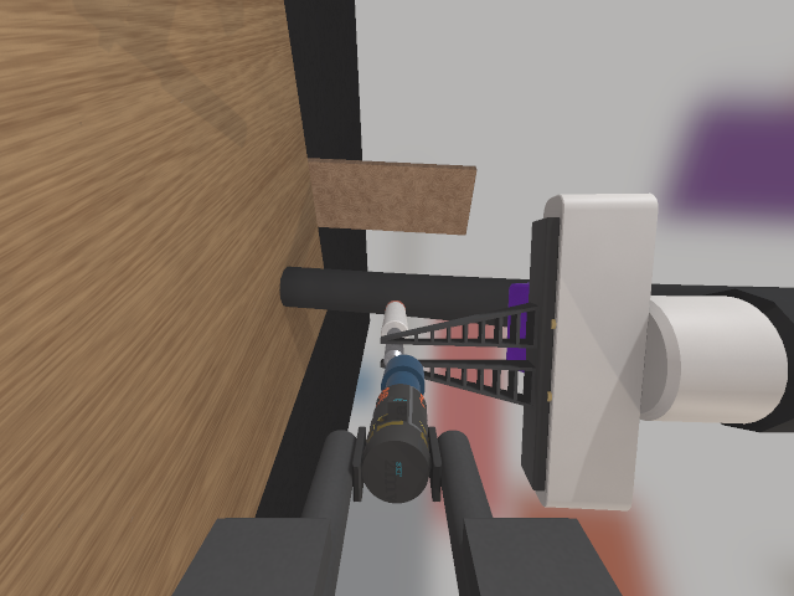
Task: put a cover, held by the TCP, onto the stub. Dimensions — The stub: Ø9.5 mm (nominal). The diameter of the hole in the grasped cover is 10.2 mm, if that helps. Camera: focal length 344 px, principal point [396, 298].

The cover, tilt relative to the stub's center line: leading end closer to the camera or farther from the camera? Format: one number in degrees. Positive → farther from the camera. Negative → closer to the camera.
0

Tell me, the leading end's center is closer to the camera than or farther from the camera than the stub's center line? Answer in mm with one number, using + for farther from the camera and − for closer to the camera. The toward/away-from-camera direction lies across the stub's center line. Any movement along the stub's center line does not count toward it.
1.4

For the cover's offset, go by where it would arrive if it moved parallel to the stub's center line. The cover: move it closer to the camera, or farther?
Closer

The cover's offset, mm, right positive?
4.3 mm
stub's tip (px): [394, 361]
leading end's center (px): [404, 373]
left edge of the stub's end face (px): [387, 361]
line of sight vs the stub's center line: 17 degrees
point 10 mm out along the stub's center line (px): [393, 368]
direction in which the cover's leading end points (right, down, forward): [0.05, -0.11, 0.99]
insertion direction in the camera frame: [0.00, -0.12, 0.99]
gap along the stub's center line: 12.7 mm
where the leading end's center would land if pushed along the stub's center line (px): [403, 364]
